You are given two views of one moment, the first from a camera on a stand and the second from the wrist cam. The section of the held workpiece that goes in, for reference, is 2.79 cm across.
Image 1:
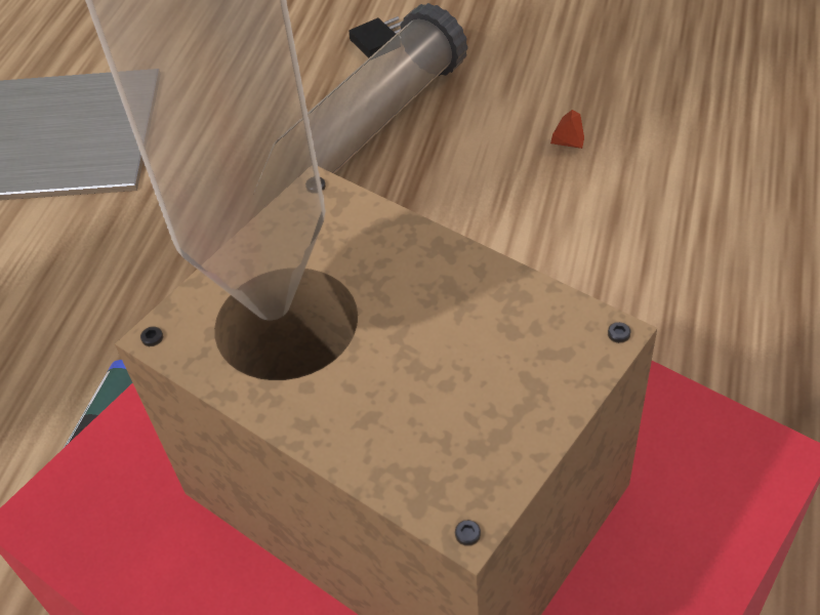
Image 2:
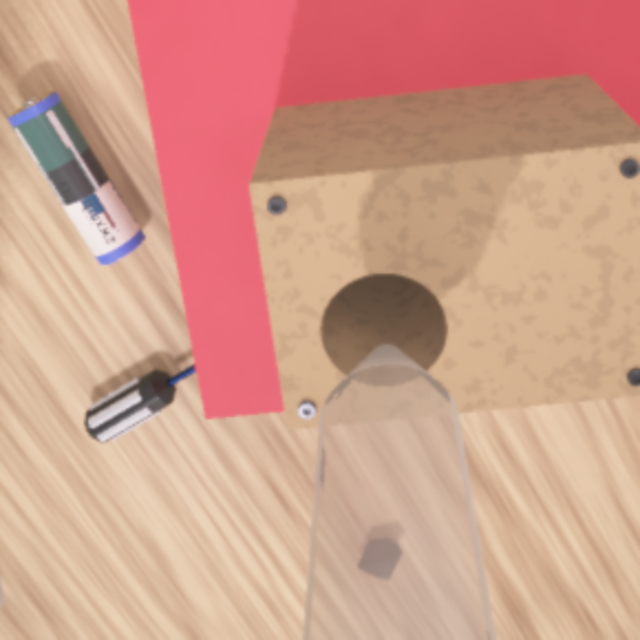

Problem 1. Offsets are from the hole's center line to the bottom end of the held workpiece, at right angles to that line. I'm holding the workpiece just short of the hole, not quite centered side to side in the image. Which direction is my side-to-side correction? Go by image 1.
Rightward.
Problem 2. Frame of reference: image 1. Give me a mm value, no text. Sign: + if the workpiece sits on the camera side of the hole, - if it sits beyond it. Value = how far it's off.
1.6
